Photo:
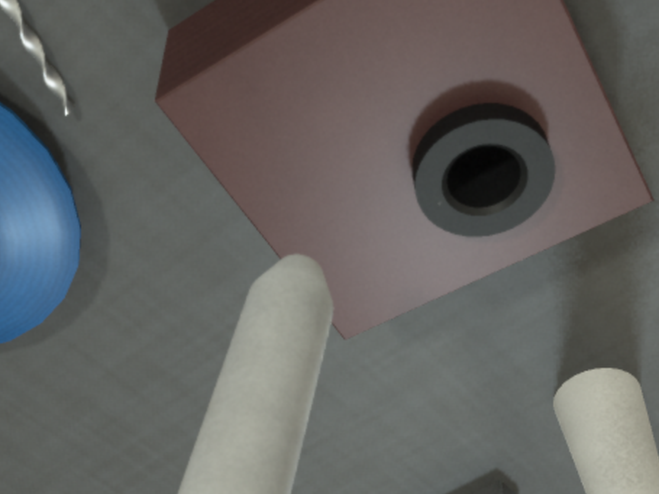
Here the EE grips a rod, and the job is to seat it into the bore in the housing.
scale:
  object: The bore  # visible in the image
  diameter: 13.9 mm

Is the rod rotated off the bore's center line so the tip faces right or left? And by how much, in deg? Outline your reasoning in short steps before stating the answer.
Tip at [299, 275]
30 mm back along its center line: [262, 400]
If it were straight, that would be at [301, 410]
The difference has a component of 35.6 px left
At about 7.16 px/mm, that's 35.6 / 7.16 = 5.0 mm
Its back end leans asin(5.0 / 30) = 10° that way, so its tip points right
=> right, 10°
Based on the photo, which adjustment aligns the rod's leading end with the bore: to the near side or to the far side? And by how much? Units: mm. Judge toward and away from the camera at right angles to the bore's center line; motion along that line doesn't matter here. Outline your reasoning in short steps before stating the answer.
Tip at [299, 275], bore at [484, 181]
Gap along the axis ≈ 36.3 mm
Pushed straight in, it lands at [297, 153]
Its miss has a component of 58.6 px to the near side
Scale that way ≈ 4.5 px/mm
Offset = 58.6 / 4.5 = 13.0 mm
=> far side, 13.0 mm
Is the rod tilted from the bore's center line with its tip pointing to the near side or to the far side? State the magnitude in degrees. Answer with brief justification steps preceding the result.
Tip at [299, 275]
30 mm back along its center line: [262, 400]
If it were straight, that would be at [301, 410]
The difference has a component of 12.8 px to the near side
At about 5.12 px/mm, that's 12.8 / 5.12 = 2.5 mm
Its back end leans asin(2.5 / 30) = 5° that way, so its tip points to the far side
=> far side, 5°
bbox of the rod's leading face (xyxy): [274, 254, 323, 294]
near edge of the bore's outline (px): [482, 149]
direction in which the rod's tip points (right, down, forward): [0.21, -0.64, 0.74]
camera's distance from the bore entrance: 19.5 cm
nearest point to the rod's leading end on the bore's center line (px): [517, 304]
